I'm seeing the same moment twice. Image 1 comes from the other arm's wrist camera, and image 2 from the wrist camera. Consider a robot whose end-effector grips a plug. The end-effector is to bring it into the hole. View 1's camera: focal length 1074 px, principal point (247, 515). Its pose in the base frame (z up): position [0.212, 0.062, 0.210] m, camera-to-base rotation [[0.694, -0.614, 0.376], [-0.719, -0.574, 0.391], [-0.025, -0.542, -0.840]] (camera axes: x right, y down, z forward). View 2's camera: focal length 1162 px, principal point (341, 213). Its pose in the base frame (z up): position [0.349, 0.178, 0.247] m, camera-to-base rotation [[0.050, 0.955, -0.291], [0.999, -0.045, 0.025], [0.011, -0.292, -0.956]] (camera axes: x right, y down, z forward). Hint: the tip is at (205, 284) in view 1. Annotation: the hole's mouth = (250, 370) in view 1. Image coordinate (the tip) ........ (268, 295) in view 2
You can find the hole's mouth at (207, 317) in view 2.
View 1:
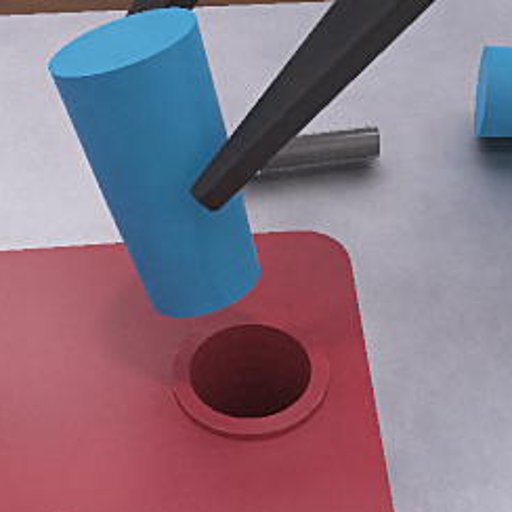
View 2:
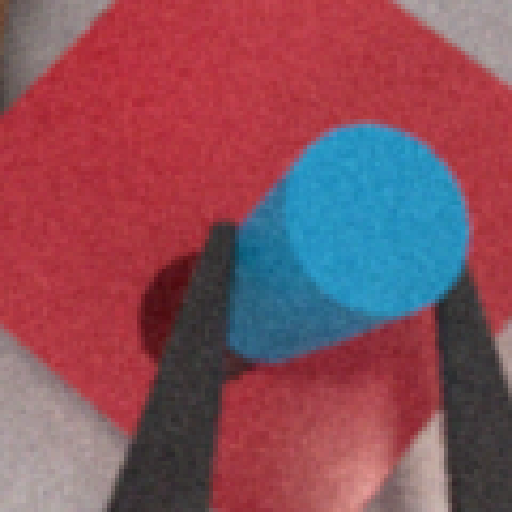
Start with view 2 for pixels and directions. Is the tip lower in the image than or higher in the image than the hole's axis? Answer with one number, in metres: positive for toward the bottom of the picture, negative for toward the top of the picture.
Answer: 0.000
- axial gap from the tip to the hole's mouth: 0.015 m
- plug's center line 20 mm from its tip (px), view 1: (171, 185)
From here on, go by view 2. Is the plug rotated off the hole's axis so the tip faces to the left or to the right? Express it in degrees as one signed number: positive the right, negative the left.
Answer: -21
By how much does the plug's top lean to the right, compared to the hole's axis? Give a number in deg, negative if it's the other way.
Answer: 21
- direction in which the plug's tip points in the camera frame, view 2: [-0.36, 0.28, 0.89]
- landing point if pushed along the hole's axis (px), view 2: (273, 315)
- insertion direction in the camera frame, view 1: [0.02, 0.54, 0.84]
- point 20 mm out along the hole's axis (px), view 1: (247, 295)
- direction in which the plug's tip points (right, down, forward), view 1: [0.27, 0.72, 0.64]
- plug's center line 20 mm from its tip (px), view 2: (311, 265)
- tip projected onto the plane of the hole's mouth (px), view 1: (209, 339)
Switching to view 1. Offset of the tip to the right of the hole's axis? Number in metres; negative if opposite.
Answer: -0.008
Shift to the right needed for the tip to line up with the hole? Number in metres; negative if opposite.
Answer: 0.008
